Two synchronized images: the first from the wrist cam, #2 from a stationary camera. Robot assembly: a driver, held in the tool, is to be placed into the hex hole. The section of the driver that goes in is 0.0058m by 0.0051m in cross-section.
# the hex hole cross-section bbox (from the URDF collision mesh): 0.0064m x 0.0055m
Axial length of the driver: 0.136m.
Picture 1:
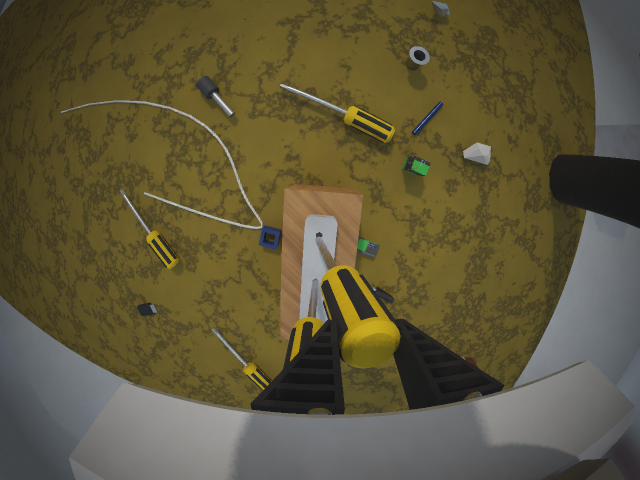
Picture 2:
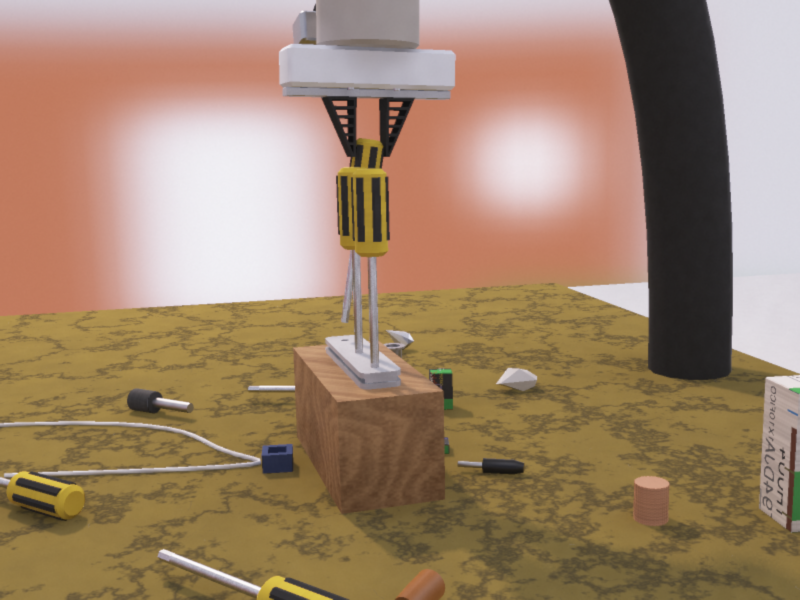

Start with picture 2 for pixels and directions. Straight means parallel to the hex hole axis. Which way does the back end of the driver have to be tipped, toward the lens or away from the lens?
Toward the lens

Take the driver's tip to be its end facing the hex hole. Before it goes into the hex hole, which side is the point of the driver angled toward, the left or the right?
It's angled toward the left.
